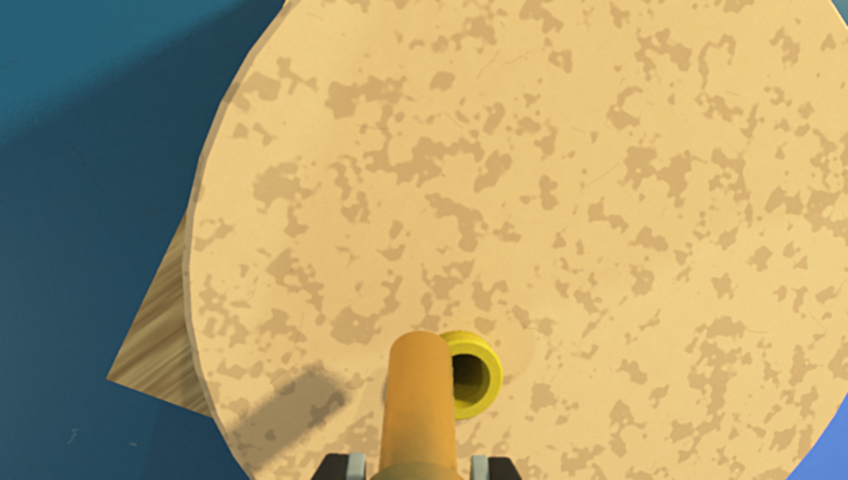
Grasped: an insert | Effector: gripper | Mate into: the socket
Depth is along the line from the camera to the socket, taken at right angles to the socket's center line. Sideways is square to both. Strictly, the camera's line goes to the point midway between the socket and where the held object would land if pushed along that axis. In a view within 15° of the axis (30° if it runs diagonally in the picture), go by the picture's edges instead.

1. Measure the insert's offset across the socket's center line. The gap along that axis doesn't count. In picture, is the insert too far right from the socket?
No

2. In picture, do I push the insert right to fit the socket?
Yes

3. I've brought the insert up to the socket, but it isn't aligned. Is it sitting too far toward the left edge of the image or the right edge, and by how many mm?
The left edge, 3 mm

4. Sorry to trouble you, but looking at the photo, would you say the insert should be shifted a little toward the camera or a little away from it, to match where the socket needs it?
away

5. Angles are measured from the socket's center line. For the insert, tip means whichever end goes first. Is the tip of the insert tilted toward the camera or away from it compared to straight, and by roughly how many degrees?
Toward the camera, 9°

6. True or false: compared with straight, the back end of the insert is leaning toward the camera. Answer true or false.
false

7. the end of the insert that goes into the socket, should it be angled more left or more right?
left

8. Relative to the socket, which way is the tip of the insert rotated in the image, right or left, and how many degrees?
Right, 16 degrees

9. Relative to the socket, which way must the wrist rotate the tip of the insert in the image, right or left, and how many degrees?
Left, 16 degrees
